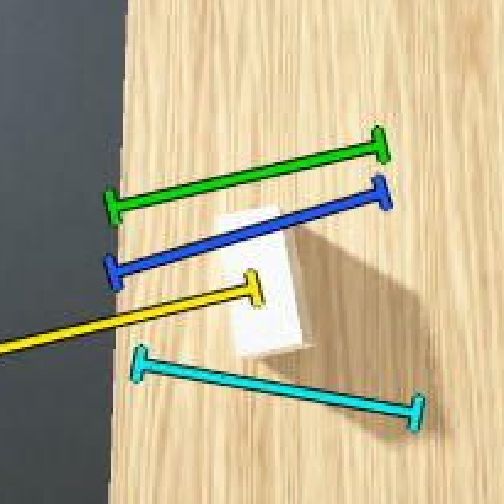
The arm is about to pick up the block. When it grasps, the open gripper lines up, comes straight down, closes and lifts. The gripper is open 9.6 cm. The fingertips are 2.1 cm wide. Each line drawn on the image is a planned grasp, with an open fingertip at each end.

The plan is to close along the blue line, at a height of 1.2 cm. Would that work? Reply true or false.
true
